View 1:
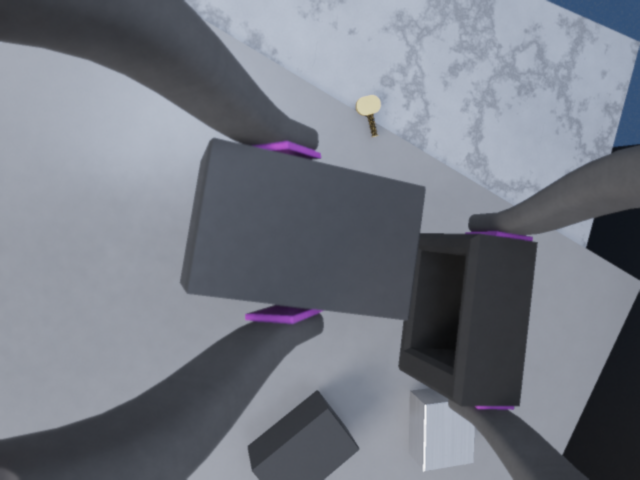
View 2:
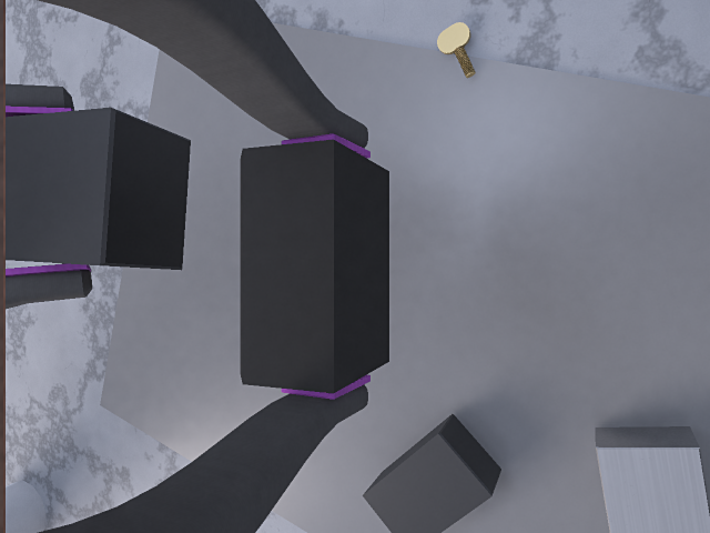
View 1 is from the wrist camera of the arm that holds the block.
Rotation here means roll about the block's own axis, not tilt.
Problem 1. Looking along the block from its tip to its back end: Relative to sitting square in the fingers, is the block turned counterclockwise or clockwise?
clockwise
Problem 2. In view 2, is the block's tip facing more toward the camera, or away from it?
toward
